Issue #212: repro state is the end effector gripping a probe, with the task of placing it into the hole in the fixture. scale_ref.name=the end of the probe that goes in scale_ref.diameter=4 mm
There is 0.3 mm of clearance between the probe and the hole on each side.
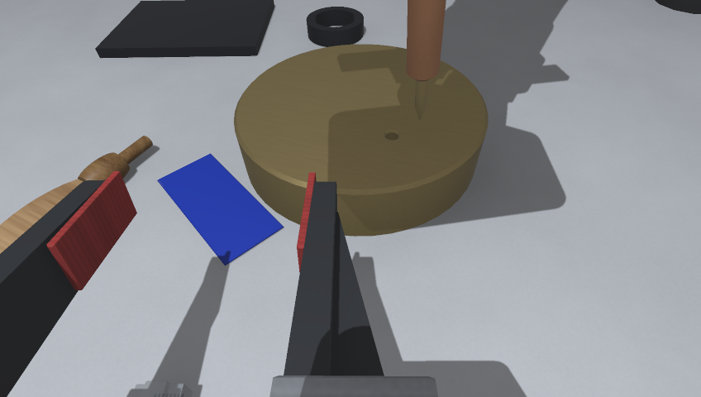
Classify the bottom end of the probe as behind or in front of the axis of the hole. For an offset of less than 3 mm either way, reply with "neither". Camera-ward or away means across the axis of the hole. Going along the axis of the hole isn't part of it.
Behind
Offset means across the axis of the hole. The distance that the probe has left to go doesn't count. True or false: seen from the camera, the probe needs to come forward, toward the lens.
True
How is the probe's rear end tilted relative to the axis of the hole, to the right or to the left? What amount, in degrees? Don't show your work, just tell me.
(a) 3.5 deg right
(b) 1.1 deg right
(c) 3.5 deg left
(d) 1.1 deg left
c
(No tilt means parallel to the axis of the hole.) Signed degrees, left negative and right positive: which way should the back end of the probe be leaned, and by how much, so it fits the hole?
+3.5°
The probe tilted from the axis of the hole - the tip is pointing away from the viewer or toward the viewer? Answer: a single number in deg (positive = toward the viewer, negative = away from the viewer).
-7.0
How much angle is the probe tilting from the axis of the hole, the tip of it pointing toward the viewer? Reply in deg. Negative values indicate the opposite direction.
-7.0
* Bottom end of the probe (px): (419, 119)
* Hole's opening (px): (392, 134)
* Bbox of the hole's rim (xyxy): [385, 130, 398, 138]
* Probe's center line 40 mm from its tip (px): (426, 10)
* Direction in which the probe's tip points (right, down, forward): [0.10, 0.59, 0.80]
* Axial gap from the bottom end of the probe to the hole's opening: 2 mm
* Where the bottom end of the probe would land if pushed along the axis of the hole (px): (419, 123)
